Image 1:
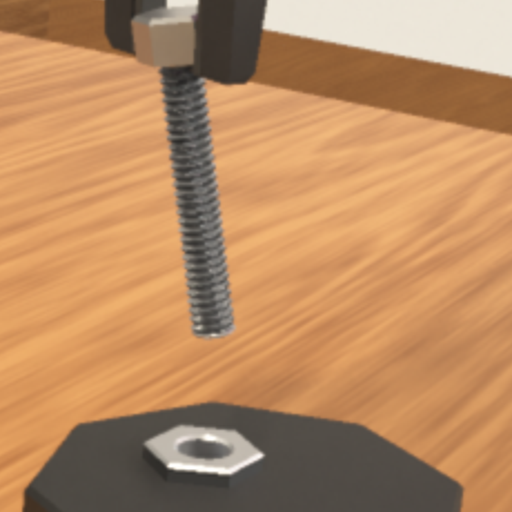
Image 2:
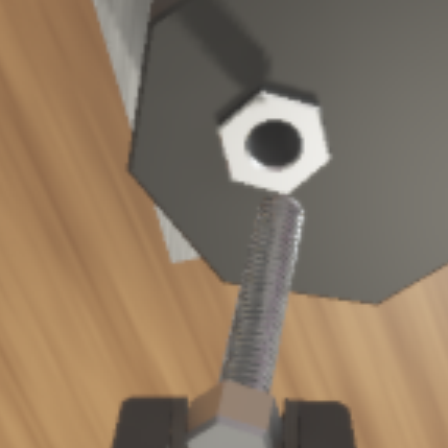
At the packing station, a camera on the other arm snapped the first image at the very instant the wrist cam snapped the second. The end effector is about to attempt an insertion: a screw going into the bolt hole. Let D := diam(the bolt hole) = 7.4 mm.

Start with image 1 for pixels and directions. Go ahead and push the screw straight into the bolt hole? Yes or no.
No. Swing the screw's back end 11° right, pivoting on its leading end. Shift the screw 1.0 mm away from the camera. Then push it straight in.
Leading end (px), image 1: (213, 332)
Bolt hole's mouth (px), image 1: (204, 446)
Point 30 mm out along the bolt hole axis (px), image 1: (221, 235)
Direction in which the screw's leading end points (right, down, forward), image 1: [0.09, 0.92, 0.37]
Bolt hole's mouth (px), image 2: (274, 145)
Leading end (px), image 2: (281, 211)
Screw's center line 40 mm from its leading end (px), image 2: (232, 442)
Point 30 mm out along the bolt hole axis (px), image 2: (276, 261)
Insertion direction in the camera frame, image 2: [0.02, -0.44, 0.90]
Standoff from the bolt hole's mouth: 16.9 mm
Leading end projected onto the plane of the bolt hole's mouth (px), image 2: (279, 149)
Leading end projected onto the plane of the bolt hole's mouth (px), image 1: (204, 449)
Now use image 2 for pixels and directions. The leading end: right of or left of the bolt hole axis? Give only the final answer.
Right
